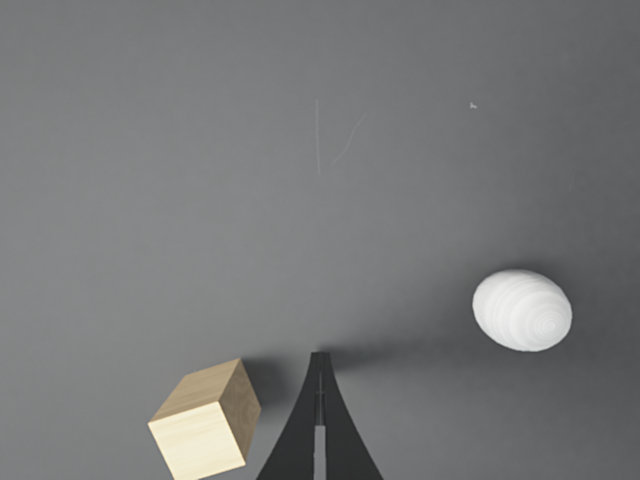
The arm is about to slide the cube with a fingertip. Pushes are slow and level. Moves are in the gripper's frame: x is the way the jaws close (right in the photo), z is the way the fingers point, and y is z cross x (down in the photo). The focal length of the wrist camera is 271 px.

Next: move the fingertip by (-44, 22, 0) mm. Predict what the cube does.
It slides, and turns clockwise by about 20° (seen from above).
